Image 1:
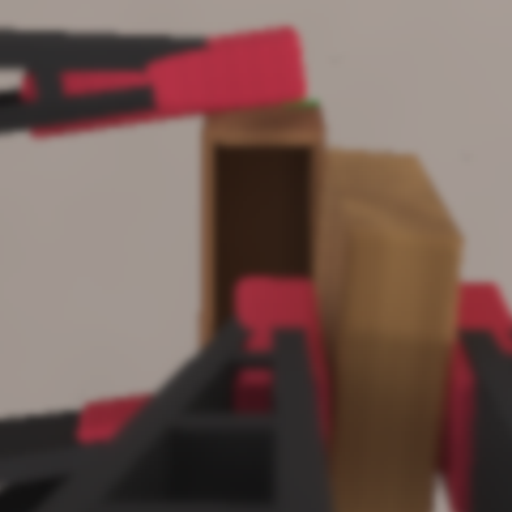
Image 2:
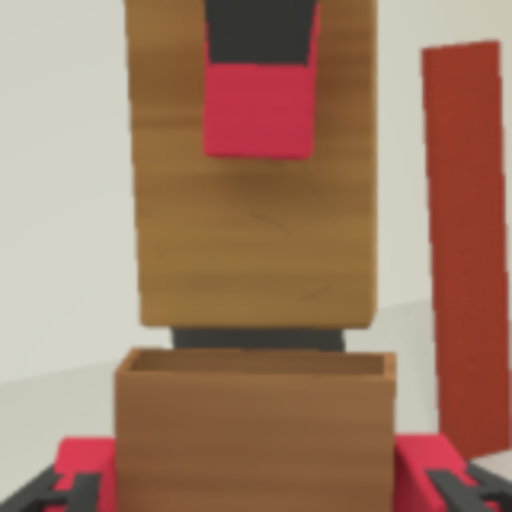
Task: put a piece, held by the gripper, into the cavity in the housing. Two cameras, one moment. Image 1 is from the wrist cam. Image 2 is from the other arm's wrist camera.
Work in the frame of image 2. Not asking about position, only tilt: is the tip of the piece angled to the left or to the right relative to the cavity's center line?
right

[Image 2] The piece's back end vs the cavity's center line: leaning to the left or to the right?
left

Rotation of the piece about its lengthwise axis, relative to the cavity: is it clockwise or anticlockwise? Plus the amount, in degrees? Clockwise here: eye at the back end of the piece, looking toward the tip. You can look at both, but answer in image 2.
4 deg clockwise

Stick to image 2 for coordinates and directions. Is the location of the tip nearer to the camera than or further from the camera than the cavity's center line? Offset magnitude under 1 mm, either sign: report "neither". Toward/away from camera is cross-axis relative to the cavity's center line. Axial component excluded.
further

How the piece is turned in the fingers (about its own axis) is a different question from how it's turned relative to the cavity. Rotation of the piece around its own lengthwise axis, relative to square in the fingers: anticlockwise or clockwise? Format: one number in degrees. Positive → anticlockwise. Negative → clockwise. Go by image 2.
-4
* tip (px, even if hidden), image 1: (358, 283)
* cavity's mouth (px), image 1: (261, 281)
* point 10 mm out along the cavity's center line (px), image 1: (262, 303)
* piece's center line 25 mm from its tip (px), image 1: (371, 337)
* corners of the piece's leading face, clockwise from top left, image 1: (332, 152), (409, 159), (383, 410), (307, 404)
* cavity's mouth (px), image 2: (257, 362)
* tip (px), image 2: (259, 321)
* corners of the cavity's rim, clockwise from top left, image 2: (141, 350), (384, 355), (384, 376), (126, 370)
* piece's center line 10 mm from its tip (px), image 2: (257, 242)
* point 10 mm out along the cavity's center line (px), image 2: (258, 280)
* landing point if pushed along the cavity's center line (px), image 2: (259, 343)
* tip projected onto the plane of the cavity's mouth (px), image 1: (356, 277)

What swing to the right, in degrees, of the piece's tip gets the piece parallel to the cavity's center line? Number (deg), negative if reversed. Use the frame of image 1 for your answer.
0

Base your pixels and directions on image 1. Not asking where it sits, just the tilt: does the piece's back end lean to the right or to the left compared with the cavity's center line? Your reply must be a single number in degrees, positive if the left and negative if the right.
0
